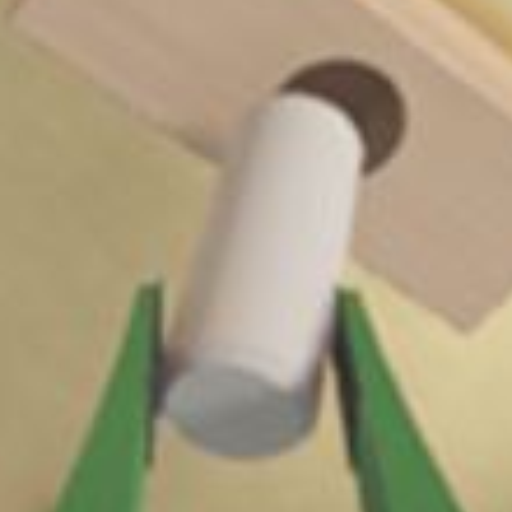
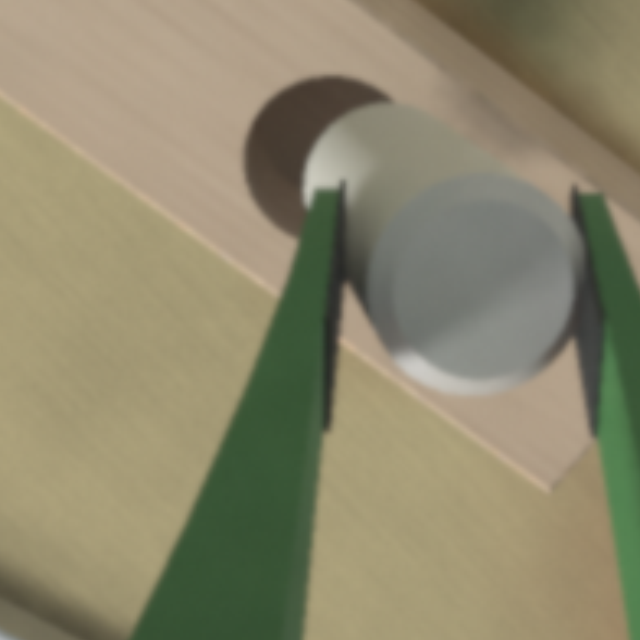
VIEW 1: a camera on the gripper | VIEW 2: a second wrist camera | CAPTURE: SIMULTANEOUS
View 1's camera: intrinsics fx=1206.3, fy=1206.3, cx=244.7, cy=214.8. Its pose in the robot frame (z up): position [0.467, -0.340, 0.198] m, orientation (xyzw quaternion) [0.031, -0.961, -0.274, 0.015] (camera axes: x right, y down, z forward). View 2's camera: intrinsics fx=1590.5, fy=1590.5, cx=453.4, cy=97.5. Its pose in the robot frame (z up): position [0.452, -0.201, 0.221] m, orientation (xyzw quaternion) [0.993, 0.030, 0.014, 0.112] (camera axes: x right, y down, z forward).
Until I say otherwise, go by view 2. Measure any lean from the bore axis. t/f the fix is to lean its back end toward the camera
false

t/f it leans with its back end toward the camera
true

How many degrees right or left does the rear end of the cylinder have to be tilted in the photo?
9° left.

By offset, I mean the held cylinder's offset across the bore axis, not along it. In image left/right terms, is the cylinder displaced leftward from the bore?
No
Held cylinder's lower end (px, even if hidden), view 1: [296, 144]
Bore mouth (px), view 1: [336, 122]
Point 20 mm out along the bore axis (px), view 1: [347, 188]
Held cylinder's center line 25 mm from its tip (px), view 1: [271, 248]
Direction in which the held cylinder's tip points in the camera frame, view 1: [0.16, -0.61, 0.78]
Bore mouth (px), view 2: [331, 162]
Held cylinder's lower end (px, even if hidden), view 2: [384, 182]
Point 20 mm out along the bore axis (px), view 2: [322, 209]
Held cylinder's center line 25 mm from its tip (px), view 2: [421, 222]
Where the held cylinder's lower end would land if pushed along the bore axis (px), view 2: [386, 165]
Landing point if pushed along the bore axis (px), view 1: [293, 120]
